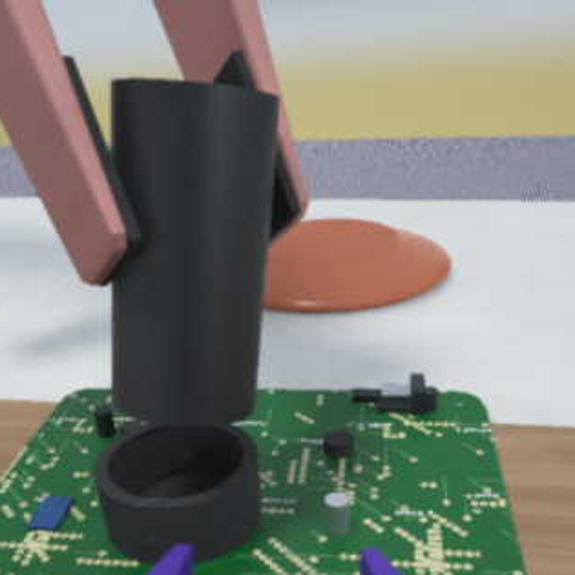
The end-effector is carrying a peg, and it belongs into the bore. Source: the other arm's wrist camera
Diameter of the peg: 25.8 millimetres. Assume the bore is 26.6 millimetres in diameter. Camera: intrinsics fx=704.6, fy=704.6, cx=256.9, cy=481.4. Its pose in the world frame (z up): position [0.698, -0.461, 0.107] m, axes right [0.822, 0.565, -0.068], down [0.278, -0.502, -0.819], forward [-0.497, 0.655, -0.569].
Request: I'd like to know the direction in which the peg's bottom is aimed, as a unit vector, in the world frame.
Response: [-0.01, -0.24, -0.97]
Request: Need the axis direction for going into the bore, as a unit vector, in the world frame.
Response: [0.00, 0.00, -1.00]
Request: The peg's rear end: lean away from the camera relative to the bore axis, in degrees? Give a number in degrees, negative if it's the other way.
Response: 10
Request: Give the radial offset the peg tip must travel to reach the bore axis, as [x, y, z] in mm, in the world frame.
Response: [-3.8, -0.5, 0.0]
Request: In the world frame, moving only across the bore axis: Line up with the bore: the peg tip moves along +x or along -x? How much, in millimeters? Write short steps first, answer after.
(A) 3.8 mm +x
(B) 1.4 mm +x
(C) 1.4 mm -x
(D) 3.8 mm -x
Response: Move right ≈ -3.1 mm, along [0.72, 0.70, 0.00]
Move farther from the camera ≈ 2.3 mm, along [-0.70, 0.72, 0.00]
x: -3.1 × 0.72 + 2.3 × -0.7 = -3.8 mm
Final answer: D
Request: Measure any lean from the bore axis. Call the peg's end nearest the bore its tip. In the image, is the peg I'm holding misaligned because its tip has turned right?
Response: No
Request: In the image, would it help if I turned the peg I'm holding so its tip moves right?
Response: Yes
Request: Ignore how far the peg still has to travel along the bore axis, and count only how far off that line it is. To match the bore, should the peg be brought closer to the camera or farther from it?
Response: Farther
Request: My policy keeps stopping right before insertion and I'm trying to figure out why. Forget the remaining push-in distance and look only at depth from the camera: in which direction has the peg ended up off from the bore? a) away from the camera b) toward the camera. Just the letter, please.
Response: b
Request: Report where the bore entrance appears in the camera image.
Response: [175, 458]
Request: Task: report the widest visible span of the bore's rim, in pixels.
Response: 138
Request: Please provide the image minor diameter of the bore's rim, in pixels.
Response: 73
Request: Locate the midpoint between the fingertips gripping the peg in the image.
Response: [200, 250]
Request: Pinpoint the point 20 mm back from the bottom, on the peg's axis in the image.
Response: [188, 290]
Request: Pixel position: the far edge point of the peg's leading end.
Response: [178, 382]
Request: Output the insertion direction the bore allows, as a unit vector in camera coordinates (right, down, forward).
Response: [0.07, 0.82, 0.57]
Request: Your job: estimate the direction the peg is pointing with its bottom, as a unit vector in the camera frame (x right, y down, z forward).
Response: [-0.08, 0.91, 0.40]
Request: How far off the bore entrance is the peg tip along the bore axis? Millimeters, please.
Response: 12.8 mm
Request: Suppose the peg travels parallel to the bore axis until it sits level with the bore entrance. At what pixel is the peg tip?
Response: [192, 462]
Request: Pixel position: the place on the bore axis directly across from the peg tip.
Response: [166, 399]
